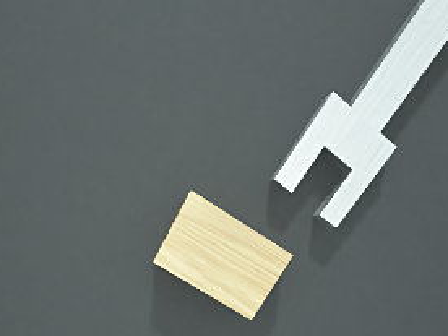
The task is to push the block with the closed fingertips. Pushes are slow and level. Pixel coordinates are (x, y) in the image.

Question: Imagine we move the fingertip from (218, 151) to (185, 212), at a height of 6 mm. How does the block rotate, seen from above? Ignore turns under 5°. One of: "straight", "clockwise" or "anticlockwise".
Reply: anticlockwise
